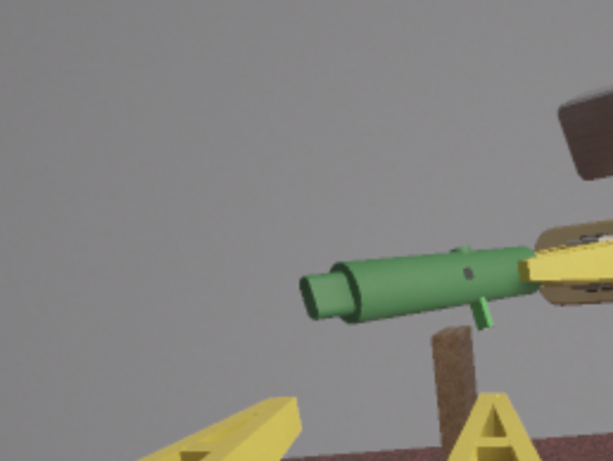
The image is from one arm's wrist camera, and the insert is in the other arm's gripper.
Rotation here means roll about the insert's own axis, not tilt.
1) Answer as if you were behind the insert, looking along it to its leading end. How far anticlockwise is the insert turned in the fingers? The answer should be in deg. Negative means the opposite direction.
-13
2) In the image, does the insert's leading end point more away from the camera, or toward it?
Toward
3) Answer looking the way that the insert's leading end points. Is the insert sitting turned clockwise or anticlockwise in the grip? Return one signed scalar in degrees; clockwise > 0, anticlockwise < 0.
13
